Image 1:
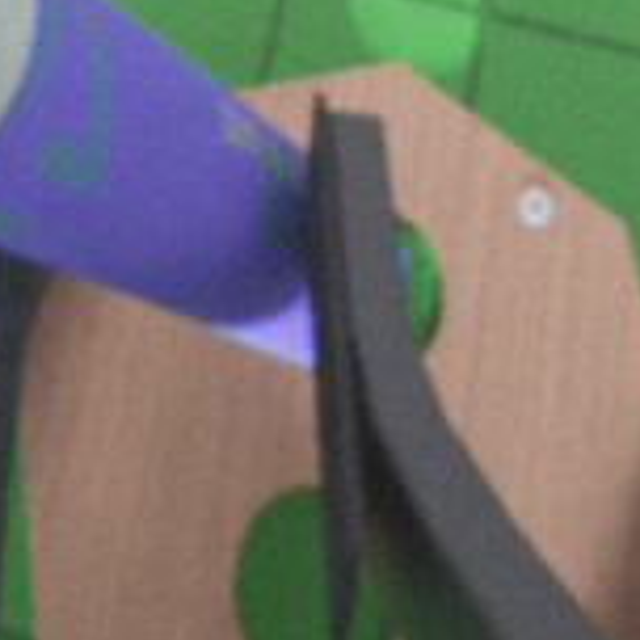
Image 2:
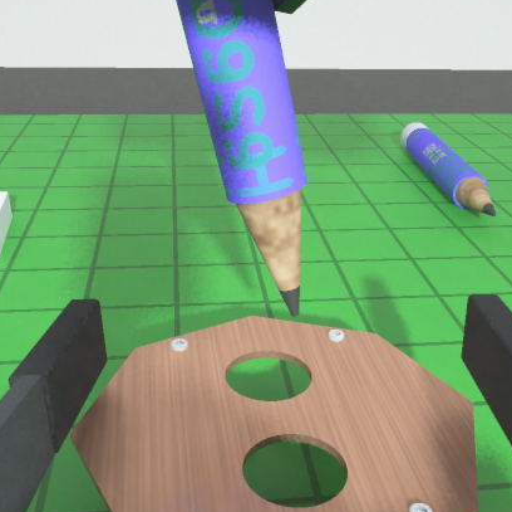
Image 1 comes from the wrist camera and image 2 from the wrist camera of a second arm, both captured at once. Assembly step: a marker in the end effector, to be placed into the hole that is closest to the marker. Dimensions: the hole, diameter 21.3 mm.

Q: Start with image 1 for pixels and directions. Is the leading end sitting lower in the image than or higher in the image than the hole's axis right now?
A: Lower
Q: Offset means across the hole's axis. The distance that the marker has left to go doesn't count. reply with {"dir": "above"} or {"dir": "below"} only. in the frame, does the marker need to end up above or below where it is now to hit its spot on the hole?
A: {"dir": "above"}
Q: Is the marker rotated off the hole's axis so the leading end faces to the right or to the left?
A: Right
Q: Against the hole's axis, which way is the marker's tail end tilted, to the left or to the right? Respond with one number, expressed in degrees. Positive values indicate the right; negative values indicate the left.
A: -12
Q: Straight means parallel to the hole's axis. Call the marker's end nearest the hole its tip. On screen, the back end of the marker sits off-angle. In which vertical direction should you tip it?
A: Down
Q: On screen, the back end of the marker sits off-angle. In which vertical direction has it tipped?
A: Up
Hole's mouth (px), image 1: (363, 288)
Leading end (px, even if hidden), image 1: (399, 314)
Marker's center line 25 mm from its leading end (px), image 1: (342, 282)
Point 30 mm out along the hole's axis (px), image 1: (350, 290)
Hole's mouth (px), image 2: (268, 374)
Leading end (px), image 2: (295, 314)
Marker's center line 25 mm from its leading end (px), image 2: (272, 211)
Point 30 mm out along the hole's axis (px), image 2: (272, 262)
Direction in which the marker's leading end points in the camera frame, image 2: [0.22, 0.85, 0.47]
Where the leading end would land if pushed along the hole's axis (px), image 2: (291, 376)
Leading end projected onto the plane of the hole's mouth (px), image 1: (403, 311)
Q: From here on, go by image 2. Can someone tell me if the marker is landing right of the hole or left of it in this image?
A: It's landing right of it.
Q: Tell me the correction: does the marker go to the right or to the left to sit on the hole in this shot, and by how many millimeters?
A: To the left, 5.6 millimeters
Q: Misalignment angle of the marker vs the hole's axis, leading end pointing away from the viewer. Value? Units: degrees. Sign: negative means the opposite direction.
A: -2
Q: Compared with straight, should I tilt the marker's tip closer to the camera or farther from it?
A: Farther from the camera.
